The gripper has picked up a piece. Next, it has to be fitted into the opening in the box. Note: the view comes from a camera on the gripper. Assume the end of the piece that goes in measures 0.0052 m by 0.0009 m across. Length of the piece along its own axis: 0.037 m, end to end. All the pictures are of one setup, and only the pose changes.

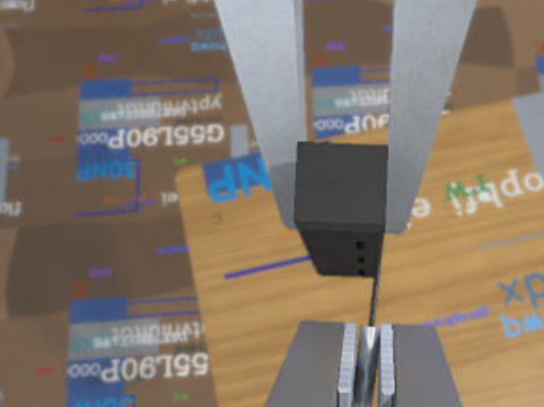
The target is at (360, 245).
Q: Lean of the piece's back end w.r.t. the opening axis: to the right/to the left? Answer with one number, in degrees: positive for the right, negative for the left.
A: -4.4
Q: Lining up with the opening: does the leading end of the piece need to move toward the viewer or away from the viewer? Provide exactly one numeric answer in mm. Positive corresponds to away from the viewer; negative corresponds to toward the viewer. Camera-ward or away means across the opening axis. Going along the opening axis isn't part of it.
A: -0.2
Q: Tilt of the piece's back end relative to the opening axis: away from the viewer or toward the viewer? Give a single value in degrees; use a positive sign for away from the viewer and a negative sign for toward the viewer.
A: 8.9
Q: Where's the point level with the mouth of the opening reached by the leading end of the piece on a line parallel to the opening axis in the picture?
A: (378, 246)

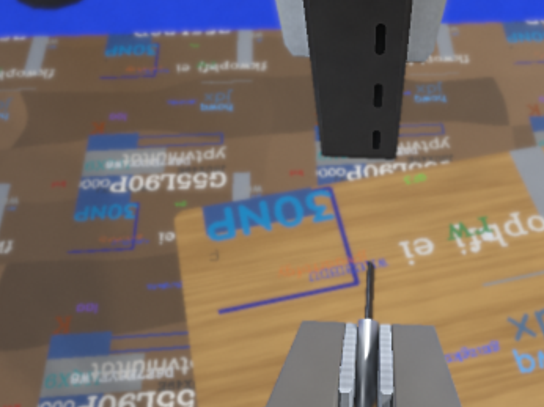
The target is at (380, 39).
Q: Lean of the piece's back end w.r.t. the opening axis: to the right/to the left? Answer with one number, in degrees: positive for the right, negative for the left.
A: -0.4
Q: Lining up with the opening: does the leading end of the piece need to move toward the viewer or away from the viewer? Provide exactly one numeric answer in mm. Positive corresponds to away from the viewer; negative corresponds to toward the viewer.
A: -31.8
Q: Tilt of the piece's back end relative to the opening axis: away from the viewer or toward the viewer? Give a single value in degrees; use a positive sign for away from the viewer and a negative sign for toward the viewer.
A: 9.3
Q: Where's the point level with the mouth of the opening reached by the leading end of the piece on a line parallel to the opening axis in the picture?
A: (374, 162)

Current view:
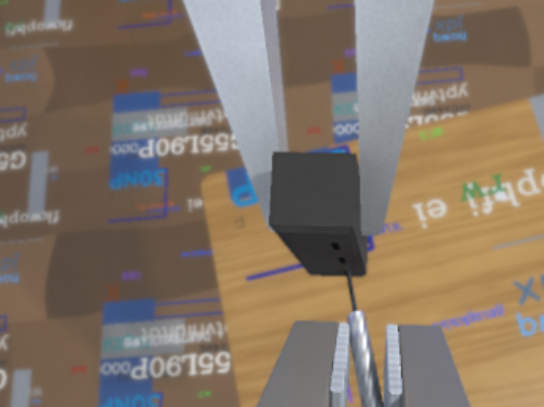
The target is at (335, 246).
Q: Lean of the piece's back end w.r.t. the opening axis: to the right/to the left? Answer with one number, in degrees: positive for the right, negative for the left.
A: 10.9
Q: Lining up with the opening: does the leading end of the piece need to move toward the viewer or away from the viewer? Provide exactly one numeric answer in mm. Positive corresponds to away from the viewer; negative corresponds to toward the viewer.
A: -0.6
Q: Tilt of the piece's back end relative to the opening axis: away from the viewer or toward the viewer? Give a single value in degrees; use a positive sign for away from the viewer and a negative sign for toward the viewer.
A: -18.9
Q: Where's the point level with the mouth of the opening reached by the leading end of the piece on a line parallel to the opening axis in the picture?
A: (348, 248)

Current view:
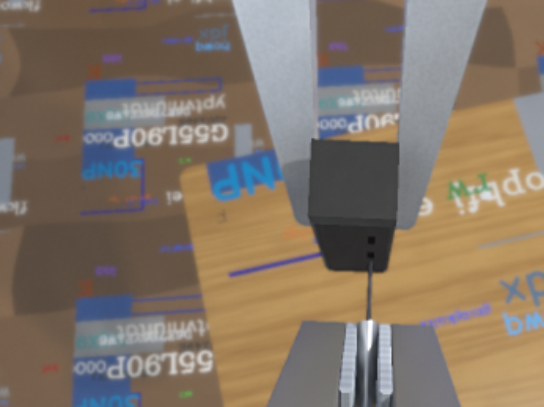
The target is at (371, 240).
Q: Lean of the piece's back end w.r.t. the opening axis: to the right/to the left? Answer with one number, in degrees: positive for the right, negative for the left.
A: 0.0
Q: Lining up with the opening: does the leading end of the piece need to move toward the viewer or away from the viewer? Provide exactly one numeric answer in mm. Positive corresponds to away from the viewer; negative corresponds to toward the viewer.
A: 0.0
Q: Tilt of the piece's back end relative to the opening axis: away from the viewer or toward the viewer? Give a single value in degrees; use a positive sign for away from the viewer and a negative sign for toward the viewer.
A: 0.0
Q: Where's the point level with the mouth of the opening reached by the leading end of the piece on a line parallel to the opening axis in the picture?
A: (371, 240)

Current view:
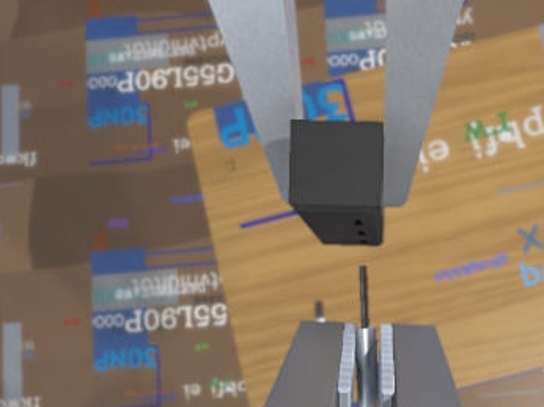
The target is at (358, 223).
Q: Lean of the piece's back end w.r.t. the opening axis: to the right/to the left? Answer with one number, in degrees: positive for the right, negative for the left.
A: 4.0
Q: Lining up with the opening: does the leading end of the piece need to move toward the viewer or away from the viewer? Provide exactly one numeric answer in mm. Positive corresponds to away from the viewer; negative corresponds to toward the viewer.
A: 1.2
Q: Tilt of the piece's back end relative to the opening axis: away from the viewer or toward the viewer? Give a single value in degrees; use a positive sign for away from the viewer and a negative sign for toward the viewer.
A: 4.9
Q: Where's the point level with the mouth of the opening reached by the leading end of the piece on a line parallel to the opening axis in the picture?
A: (364, 222)

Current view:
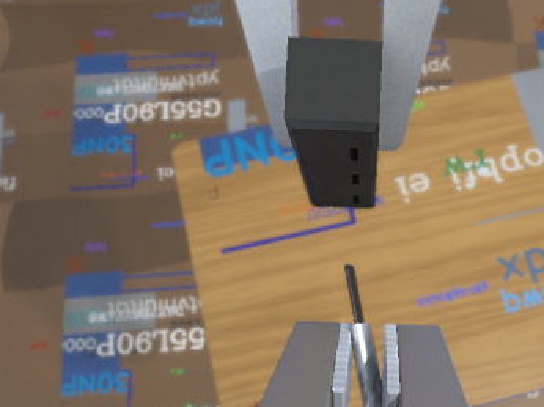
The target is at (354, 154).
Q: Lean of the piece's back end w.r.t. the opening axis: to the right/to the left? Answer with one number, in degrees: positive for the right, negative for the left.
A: 12.5
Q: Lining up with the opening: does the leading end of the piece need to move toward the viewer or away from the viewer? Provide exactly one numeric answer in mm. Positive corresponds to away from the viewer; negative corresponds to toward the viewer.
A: -6.3
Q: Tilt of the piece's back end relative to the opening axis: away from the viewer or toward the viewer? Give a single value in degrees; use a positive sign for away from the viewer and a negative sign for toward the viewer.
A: 3.2
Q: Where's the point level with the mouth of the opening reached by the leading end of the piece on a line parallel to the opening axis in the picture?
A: (352, 168)

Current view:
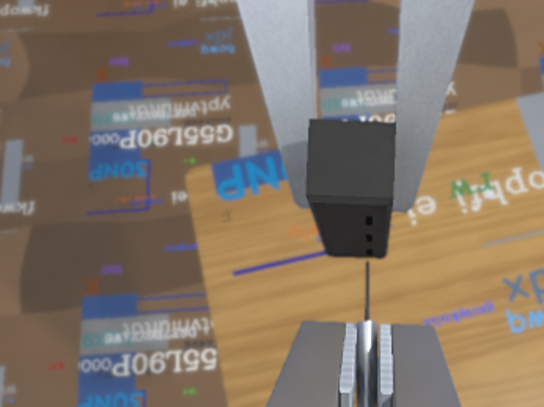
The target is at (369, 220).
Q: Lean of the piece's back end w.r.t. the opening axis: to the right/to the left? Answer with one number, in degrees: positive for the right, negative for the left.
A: 1.6
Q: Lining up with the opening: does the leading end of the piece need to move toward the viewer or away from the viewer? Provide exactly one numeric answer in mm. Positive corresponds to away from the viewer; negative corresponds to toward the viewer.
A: 1.1
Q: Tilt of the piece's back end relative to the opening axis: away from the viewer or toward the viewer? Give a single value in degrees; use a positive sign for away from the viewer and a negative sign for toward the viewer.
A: 1.3
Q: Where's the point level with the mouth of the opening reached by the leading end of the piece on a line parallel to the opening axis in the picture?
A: (369, 219)

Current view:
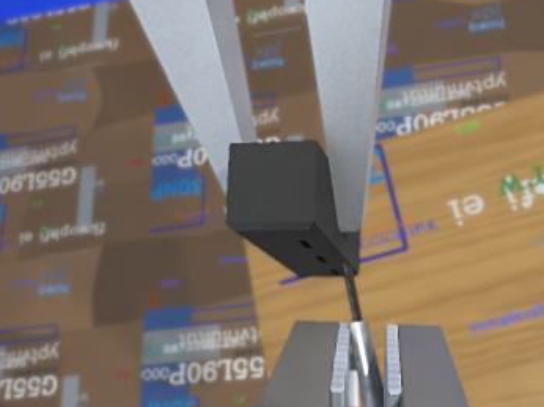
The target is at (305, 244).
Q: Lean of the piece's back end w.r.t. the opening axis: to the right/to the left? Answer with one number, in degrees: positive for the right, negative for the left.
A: 13.7
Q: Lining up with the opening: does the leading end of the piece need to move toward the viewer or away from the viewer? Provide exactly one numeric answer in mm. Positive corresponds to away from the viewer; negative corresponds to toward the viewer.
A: -3.3
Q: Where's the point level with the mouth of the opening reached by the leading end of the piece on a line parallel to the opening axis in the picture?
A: (347, 251)
